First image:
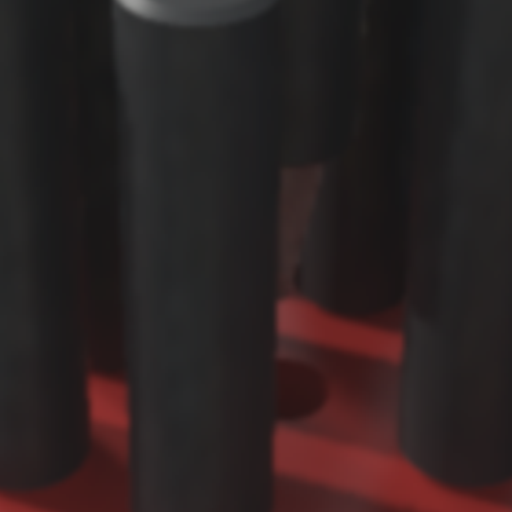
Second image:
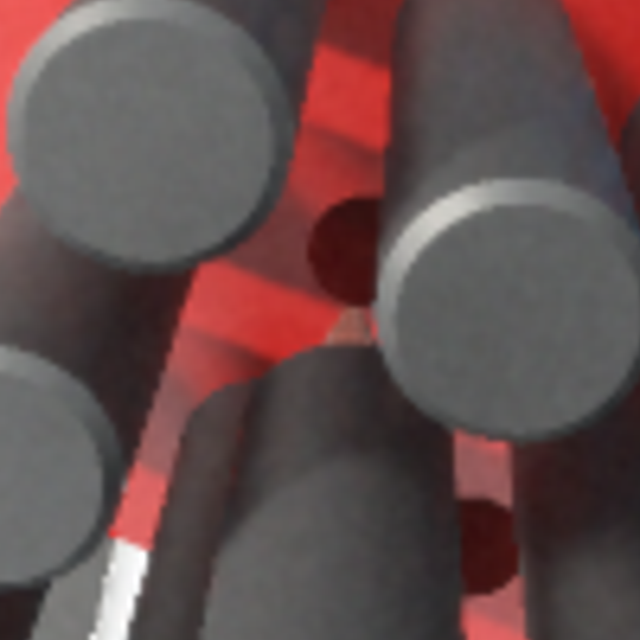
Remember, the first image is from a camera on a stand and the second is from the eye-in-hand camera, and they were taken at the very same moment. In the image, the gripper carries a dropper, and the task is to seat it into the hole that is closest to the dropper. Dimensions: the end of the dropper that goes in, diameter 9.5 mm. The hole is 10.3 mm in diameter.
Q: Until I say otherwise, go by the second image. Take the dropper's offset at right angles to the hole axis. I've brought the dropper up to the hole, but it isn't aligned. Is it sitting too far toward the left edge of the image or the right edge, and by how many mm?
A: The left edge, 0.7 mm
